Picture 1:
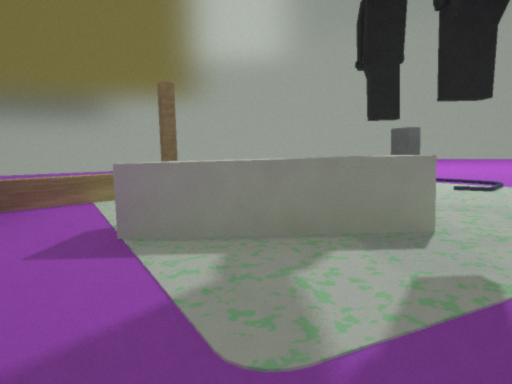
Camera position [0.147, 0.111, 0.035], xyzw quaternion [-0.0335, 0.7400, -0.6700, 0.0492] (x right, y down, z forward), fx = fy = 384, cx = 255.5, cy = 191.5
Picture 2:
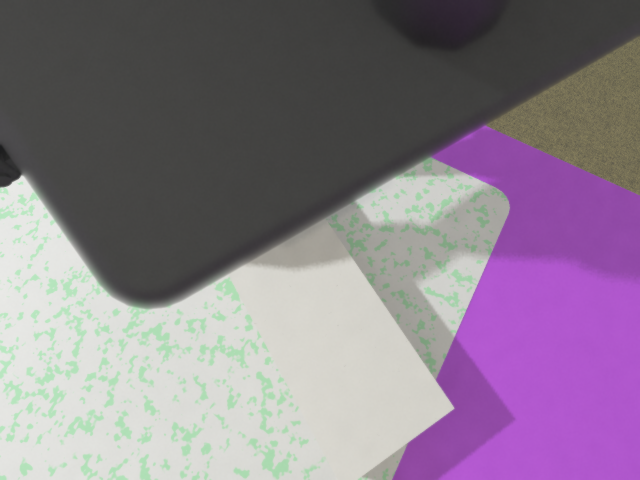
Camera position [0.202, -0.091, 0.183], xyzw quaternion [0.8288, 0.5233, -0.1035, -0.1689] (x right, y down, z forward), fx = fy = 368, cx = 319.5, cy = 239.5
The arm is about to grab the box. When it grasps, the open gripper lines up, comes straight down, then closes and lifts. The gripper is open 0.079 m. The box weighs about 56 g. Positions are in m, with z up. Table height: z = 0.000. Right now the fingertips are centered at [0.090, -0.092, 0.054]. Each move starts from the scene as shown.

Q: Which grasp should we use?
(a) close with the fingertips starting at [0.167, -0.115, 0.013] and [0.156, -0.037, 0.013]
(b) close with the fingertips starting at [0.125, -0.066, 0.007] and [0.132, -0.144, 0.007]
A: (a)

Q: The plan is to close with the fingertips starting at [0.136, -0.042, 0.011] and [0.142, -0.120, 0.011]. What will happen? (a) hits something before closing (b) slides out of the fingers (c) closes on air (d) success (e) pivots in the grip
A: d

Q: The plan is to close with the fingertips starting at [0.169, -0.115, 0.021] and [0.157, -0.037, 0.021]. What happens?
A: It's held firmly, and lifts cleanly.

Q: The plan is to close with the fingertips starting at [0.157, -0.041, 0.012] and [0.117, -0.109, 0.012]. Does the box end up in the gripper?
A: No.

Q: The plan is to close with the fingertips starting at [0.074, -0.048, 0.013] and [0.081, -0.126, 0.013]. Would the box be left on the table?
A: Yes.

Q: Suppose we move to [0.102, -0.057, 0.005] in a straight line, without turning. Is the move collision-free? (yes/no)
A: no

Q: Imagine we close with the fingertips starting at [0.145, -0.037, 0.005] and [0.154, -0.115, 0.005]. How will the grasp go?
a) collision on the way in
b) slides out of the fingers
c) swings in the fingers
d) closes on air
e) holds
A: e

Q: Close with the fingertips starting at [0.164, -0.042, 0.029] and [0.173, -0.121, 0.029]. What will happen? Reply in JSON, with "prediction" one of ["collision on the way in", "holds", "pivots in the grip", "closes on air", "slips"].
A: {"prediction": "holds"}

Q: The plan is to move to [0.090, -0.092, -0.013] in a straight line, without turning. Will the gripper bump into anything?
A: Yes
